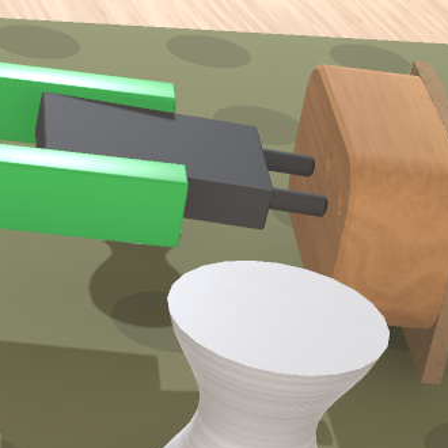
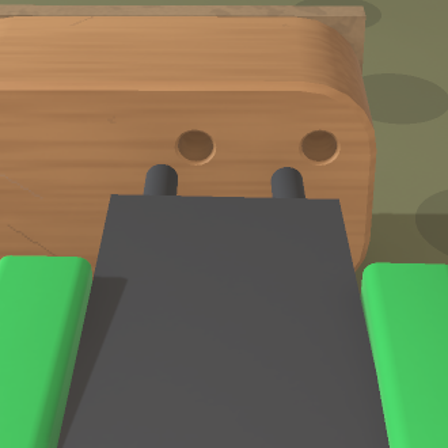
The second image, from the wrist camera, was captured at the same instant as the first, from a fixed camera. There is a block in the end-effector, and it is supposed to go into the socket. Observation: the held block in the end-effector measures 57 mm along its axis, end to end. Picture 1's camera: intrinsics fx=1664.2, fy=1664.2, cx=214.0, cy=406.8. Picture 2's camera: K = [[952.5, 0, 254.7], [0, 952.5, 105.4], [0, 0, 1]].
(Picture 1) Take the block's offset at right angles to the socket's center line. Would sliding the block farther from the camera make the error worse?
Yes
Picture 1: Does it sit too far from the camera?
Yes.
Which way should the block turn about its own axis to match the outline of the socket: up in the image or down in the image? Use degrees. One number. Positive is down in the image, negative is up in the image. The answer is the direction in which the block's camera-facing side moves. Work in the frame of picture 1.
-2
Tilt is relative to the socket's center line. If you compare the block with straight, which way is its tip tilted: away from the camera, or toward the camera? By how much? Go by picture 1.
Away from the camera, 3 degrees
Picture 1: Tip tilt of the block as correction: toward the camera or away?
As correction, the tip should be tilted 3° toward the camera.
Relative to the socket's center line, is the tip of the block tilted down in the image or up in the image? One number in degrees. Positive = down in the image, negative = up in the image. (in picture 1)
2
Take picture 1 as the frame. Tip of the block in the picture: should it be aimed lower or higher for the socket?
higher
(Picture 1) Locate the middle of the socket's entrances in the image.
[335, 181]
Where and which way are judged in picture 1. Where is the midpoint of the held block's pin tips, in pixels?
[318, 186]
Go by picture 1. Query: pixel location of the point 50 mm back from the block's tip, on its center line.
[75, 147]
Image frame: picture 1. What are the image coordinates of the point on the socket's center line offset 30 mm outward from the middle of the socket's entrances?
[186, 164]
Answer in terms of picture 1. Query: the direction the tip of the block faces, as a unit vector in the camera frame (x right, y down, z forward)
[0.97, 0.12, 0.21]
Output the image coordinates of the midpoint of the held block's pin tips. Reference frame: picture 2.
[224, 177]
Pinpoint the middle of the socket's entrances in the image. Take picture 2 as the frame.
[257, 147]
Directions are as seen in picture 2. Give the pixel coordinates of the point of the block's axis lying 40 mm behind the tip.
[224, 377]
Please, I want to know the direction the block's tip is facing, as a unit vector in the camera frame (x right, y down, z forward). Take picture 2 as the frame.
[-0.03, -0.42, 0.91]
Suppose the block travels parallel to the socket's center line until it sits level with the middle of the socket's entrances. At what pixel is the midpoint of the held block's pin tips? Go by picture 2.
[224, 169]
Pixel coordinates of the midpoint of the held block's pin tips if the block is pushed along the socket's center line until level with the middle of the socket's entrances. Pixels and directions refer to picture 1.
[328, 187]
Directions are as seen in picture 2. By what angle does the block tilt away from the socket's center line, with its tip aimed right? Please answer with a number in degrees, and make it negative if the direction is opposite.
-2
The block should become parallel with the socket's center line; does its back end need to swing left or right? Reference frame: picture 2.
Left
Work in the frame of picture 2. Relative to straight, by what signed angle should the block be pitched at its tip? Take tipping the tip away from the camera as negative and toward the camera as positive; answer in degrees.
+3°
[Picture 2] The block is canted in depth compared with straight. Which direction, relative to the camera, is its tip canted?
Away from the camera
